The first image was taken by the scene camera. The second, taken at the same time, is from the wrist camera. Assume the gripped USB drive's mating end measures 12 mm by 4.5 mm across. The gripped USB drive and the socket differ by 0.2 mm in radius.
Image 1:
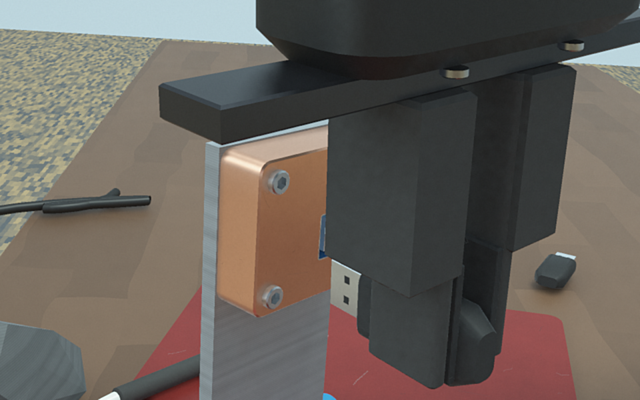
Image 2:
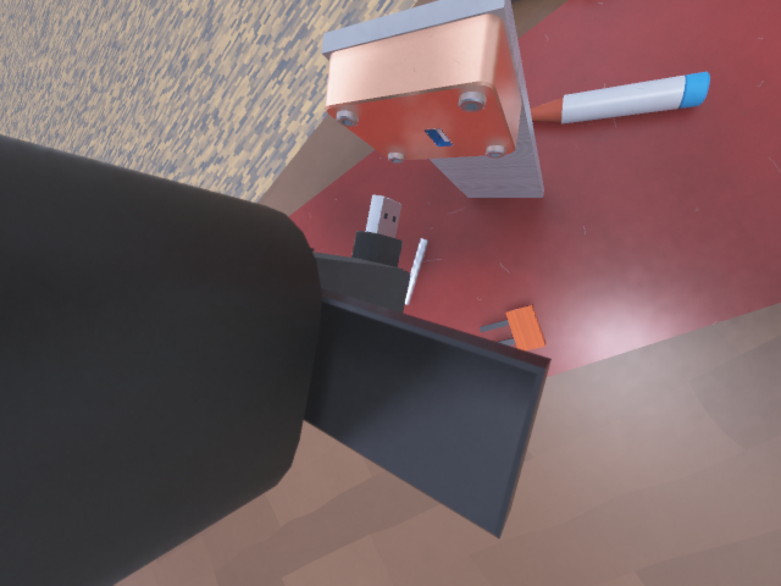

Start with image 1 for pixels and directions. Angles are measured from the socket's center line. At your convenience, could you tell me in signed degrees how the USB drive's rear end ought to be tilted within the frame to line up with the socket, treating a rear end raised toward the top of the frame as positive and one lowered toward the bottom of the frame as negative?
+3°
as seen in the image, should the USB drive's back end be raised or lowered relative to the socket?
it should be raised.
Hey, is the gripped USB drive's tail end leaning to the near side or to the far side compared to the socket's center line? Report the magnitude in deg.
5° to the near side
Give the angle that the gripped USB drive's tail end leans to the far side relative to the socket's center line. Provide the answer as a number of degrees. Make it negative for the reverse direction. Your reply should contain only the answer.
-5
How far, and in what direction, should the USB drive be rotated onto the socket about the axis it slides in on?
4 degrees clockwise
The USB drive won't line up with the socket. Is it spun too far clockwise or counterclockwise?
It's spun 4° too far counterclockwise.
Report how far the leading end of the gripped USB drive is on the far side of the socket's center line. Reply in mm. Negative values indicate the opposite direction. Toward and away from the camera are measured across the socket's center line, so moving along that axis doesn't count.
-13
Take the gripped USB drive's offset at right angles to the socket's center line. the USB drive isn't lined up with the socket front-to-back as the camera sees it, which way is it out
forward, toward the camera
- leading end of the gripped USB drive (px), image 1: [337, 278]
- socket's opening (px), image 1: [326, 235]
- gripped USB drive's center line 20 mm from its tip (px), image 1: [397, 310]
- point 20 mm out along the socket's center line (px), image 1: [385, 259]
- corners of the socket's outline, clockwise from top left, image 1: [321, 215], [334, 211], [330, 254], [318, 259]
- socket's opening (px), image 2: [439, 138]
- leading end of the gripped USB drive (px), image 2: [387, 199]
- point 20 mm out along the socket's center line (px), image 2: [431, 204]
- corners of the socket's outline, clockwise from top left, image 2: [424, 130], [440, 128], [453, 145], [438, 146]
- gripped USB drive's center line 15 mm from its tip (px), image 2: [379, 244]
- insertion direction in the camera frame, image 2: [0.11, -0.99, -0.06]
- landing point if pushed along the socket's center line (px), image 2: [394, 143]
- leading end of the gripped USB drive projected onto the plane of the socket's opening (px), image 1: [283, 255]
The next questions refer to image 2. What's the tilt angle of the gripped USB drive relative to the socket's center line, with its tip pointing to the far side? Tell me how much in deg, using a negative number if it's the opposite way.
-3
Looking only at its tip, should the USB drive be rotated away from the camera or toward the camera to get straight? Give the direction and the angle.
Away from the camera, 3°
